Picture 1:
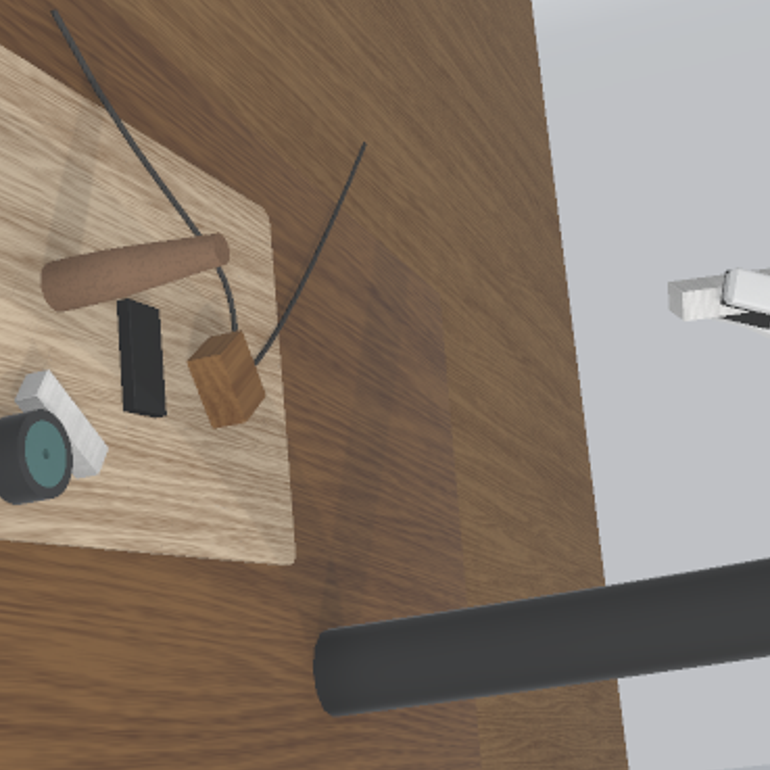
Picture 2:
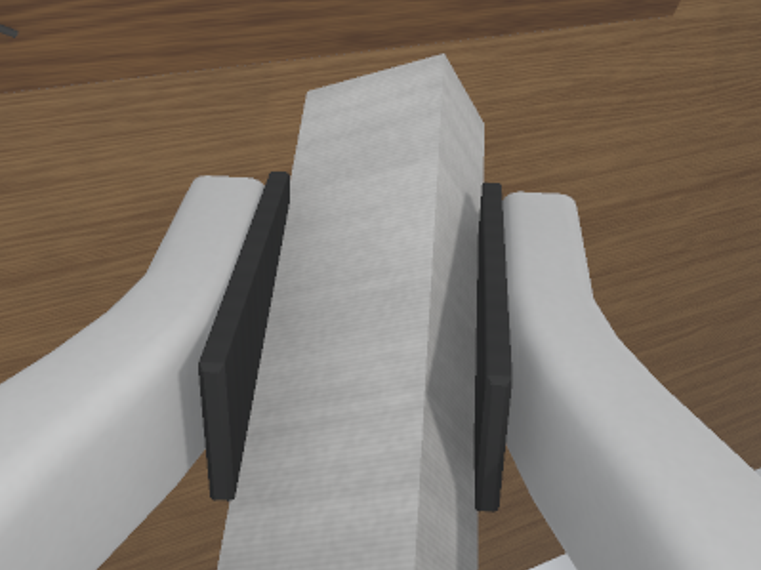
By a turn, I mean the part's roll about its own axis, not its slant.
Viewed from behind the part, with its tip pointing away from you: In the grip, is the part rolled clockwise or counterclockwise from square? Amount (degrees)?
25° counterclockwise
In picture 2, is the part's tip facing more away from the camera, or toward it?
away
